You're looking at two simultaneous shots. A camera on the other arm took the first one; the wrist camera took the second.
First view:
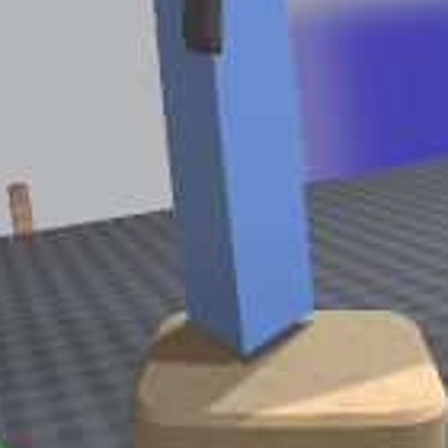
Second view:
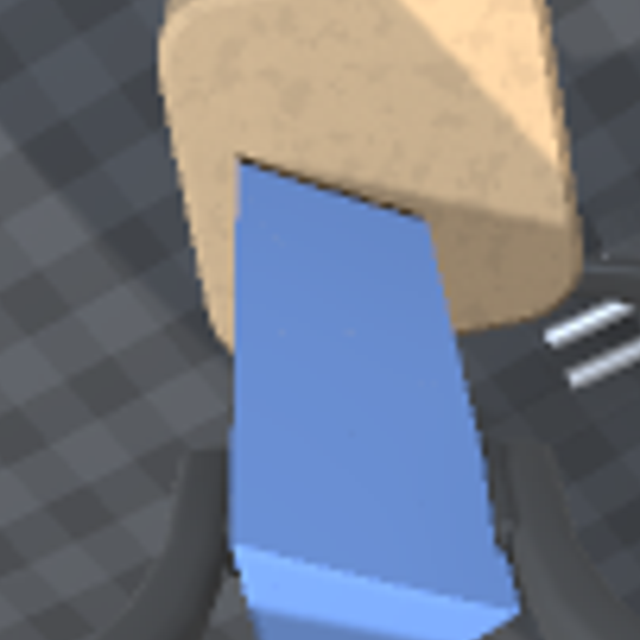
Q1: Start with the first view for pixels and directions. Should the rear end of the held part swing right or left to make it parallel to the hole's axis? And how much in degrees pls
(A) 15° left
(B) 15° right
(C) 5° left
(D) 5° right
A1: D

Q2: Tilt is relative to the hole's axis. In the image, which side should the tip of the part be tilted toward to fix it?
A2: Left

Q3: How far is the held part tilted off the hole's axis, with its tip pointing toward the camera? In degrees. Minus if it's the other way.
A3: 1
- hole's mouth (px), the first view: (248, 335)
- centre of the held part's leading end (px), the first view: (248, 329)
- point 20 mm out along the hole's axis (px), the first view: (247, 227)
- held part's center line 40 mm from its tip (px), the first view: (225, 104)
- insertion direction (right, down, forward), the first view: [0.00, 1.00, 0.06]
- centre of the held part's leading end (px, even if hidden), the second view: (312, 239)
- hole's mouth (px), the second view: (311, 236)
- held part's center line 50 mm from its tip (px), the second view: (332, 480)
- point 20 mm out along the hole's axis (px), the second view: (318, 302)
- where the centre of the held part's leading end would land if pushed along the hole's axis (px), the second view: (312, 235)
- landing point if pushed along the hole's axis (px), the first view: (249, 335)

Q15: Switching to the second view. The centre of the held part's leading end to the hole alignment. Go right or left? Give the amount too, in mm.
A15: 0 mm
